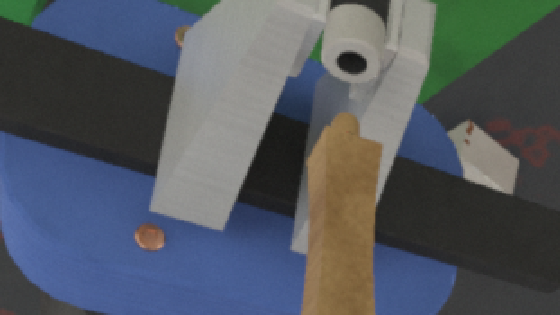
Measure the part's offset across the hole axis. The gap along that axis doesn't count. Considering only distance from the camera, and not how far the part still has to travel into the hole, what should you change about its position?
Move it farther from the camera

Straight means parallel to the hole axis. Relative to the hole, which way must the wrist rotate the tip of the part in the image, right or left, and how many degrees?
Right, 2 degrees

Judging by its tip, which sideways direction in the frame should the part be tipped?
Right

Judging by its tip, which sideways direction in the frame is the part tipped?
Left

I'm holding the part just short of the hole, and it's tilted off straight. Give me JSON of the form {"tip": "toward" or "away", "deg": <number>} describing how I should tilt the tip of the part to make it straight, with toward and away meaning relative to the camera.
{"tip": "toward", "deg": 2}

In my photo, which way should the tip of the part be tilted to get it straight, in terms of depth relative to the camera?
Toward the camera
